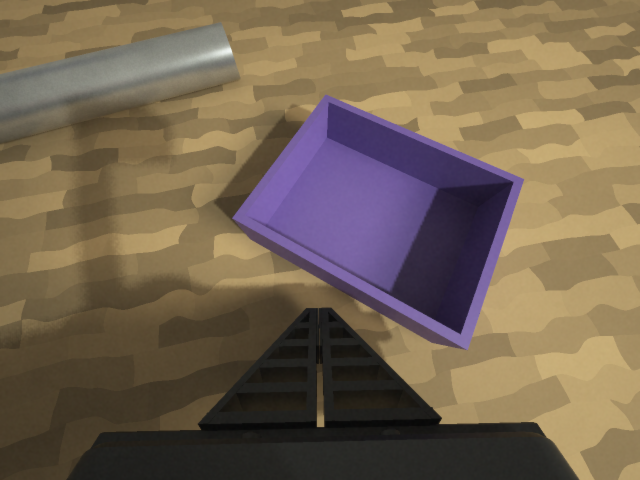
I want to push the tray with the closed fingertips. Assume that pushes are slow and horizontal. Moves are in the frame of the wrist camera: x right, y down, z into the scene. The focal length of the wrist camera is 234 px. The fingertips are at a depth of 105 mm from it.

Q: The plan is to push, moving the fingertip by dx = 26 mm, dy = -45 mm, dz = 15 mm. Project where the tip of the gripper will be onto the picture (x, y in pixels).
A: (369, 219)

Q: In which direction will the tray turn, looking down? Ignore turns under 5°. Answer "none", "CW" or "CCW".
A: none

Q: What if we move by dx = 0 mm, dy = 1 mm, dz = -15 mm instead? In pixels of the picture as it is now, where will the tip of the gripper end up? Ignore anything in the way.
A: (318, 331)

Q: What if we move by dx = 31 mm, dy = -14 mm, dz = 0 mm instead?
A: (388, 285)

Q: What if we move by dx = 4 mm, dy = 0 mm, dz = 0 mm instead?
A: (327, 317)
